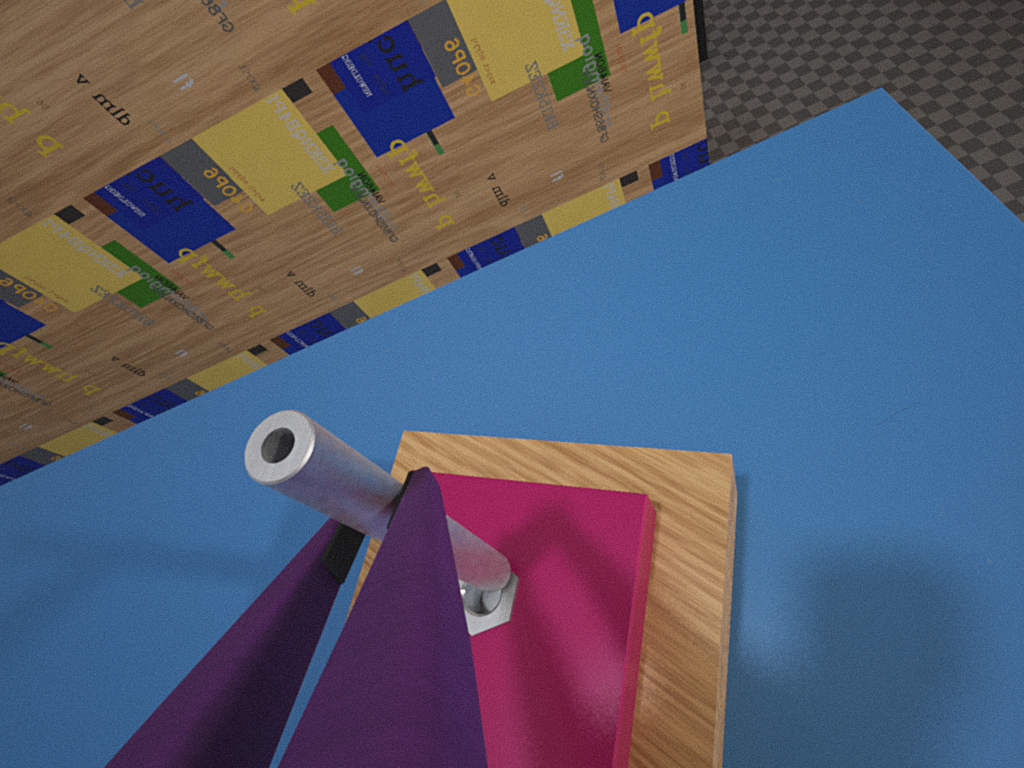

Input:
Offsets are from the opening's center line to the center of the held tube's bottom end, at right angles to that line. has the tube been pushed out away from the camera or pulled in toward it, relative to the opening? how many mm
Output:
pulled in toward the camera, 1.7 mm

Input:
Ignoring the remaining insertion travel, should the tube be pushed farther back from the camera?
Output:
Yes.

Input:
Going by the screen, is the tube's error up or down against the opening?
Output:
The error is up on the screen.

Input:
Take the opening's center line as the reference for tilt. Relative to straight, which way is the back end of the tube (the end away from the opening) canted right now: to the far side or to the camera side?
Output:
Camera side

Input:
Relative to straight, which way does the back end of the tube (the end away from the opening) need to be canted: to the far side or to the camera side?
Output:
Far side
